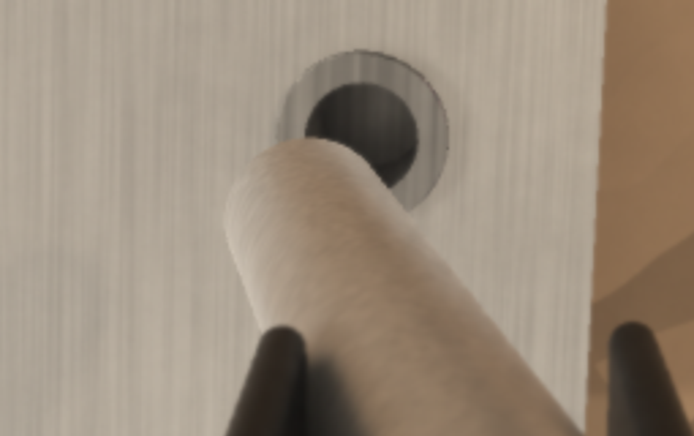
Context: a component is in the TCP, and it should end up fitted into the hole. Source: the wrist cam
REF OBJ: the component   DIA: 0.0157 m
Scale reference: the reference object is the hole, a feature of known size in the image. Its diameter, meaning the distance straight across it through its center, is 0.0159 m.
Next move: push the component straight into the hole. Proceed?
Not yet. Tilt the component's tail end 13° to the left and 7° toward the top of the picture, pivoting on its tip. Shift the component 1.3 mm to the right. Then push it straight in.

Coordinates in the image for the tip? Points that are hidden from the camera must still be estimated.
[306, 217]

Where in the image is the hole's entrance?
[361, 139]

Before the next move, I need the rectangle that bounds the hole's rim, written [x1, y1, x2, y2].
[304, 82, 418, 195]

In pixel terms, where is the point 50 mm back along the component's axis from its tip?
[414, 407]

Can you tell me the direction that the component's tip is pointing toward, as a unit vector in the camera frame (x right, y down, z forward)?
[-0.23, -0.25, 0.94]

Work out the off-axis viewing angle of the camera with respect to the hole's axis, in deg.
6°

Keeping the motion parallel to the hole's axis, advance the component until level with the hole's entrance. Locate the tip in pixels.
[352, 140]

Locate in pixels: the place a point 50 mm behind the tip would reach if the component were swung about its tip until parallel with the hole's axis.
[241, 327]

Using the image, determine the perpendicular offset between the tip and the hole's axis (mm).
1.3 mm
